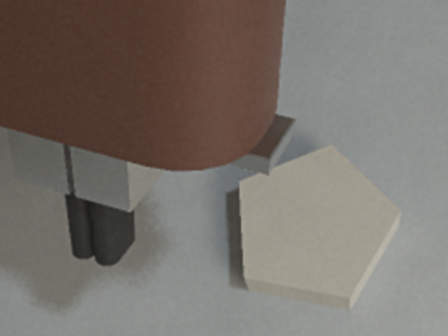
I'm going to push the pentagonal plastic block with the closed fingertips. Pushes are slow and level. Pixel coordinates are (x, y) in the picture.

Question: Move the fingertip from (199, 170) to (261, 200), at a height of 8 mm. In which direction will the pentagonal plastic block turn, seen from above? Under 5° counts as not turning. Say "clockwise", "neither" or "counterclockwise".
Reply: neither
